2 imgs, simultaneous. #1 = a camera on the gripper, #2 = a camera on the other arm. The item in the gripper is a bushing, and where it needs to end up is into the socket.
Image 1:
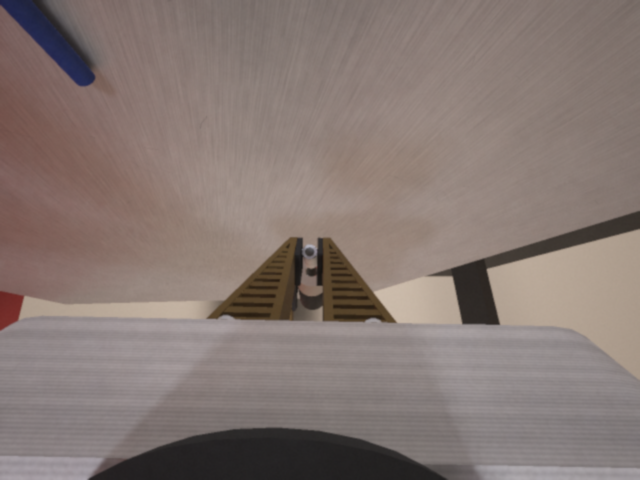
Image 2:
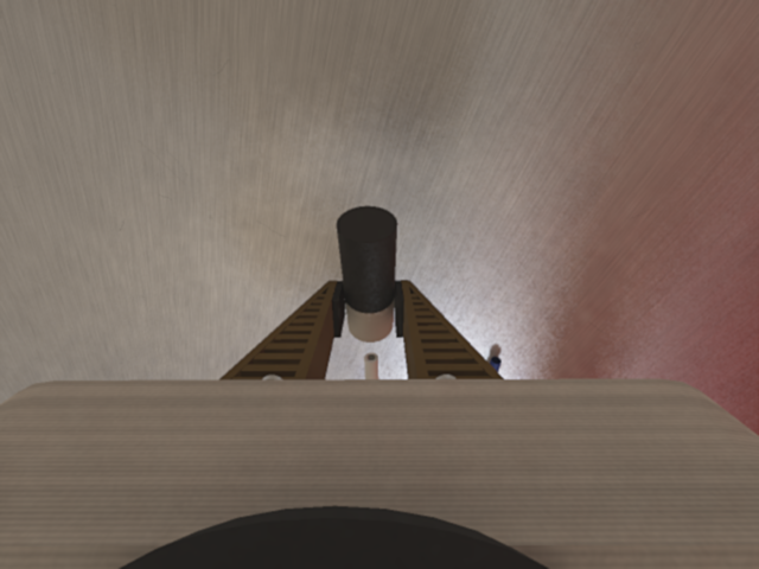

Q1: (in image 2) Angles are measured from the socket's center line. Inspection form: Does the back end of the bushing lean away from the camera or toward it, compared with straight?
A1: The back end leans 15.0° toward the camera.
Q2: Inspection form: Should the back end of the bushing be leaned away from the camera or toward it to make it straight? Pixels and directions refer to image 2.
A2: The back end should be leaned 15.0° away from the camera.
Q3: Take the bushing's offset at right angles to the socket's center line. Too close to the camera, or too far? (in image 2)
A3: Too close.
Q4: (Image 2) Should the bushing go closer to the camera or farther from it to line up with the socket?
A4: Farther
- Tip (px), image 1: (311, 262)
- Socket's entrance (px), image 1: (311, 270)
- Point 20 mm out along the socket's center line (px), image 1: (311, 256)
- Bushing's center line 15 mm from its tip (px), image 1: (310, 257)
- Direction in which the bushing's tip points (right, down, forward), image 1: [-0.01, 0.24, 0.97]
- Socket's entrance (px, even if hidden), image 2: (370, 323)
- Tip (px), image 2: (371, 357)
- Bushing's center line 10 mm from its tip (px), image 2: (371, 372)
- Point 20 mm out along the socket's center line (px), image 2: (371, 349)
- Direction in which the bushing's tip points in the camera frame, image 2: [-0.01, -0.85, -0.52]
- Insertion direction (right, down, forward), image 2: [0.00, -0.69, -0.72]
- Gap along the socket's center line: 21 mm
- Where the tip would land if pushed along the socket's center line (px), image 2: (370, 330)
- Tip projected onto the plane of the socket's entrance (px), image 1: (311, 276)
